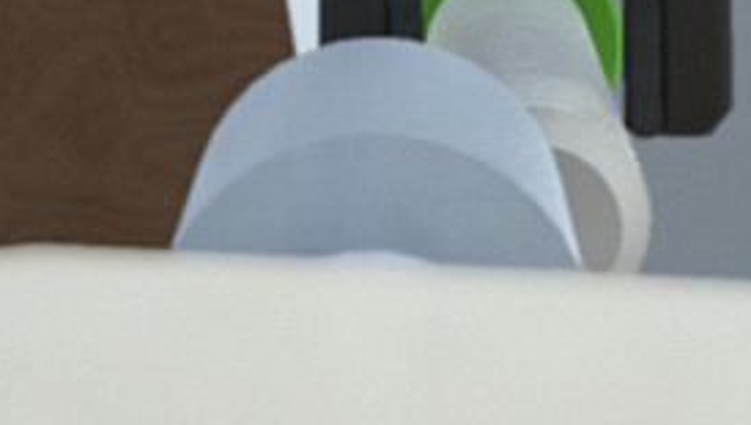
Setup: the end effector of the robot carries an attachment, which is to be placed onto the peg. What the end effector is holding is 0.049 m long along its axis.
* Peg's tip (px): (534, 230)
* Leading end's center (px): (378, 215)
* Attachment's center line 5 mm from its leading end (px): (377, 245)
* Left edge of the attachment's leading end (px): (194, 218)
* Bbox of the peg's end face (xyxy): [447, 145, 621, 313]
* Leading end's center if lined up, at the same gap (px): (537, 249)
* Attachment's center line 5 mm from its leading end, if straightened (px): (375, 241)
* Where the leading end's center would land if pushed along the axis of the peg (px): (381, 197)
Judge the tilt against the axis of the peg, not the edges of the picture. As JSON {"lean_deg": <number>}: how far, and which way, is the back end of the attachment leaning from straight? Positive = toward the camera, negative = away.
{"lean_deg": -3}
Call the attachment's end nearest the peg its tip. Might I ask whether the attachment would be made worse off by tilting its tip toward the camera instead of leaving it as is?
Yes
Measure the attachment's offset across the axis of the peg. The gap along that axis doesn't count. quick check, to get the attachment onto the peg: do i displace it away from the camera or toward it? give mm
away from the camera, 2.3 mm
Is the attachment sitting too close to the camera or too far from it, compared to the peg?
Too close
